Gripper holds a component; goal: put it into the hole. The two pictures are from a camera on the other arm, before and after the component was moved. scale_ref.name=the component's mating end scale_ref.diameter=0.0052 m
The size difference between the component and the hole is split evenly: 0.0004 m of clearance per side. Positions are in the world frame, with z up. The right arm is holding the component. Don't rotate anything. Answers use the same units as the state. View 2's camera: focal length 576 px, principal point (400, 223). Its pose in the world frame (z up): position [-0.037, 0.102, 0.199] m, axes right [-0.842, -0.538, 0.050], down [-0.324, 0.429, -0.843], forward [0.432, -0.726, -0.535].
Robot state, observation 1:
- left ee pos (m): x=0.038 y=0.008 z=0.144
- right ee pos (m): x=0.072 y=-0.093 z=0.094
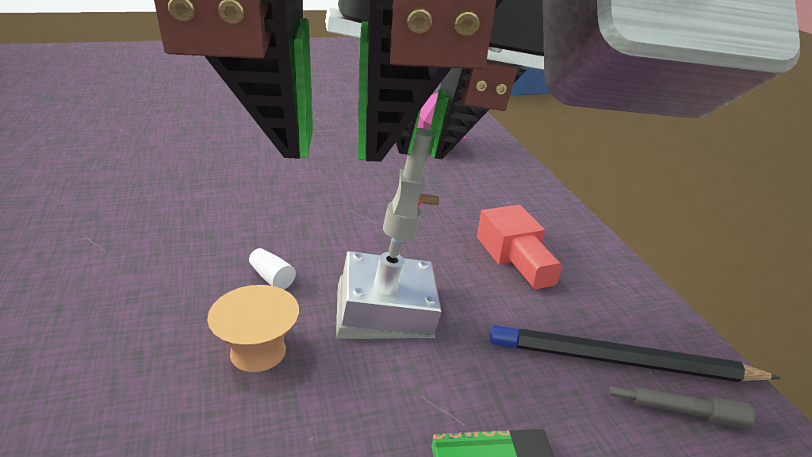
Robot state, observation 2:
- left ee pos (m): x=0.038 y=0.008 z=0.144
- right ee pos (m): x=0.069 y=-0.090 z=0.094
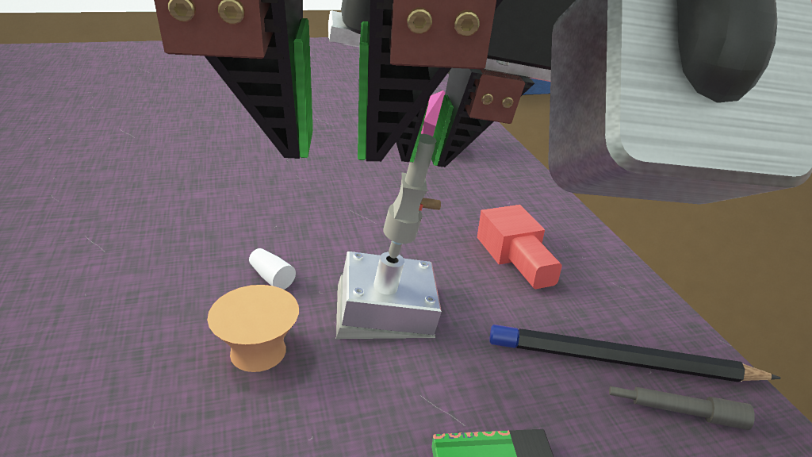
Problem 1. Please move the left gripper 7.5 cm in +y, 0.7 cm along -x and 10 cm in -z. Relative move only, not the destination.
x=-0.007 y=0.075 z=-0.100
